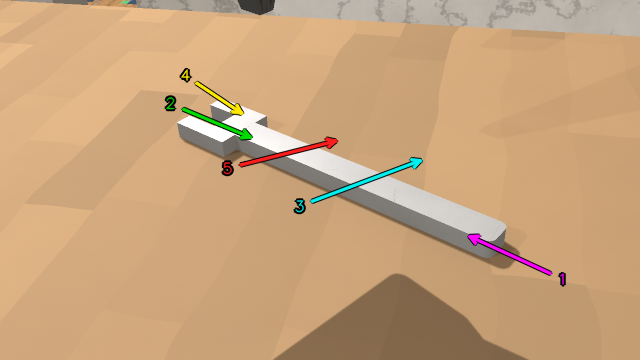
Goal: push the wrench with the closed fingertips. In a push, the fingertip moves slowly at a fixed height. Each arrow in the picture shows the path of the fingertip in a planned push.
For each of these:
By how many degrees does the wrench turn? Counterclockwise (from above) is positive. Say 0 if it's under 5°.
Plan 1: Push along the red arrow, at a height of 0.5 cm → -19
